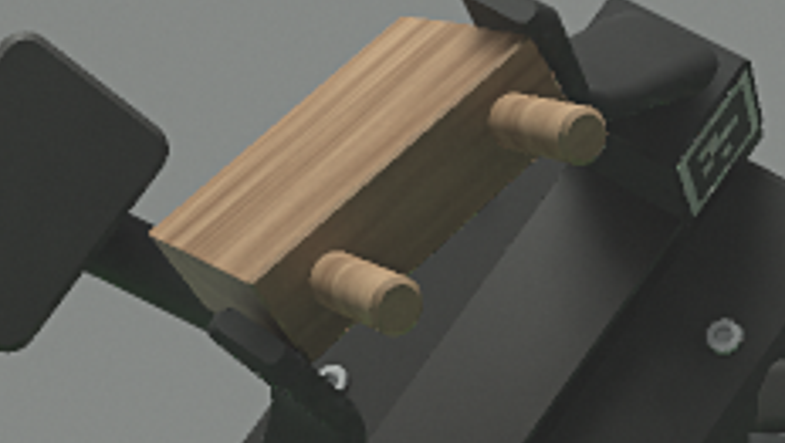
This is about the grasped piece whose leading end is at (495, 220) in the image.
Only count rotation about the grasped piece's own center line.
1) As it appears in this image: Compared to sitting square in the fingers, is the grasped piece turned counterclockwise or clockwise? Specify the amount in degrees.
13° clockwise
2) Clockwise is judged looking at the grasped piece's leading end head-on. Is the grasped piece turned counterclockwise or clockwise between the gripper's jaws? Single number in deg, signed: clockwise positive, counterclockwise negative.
13
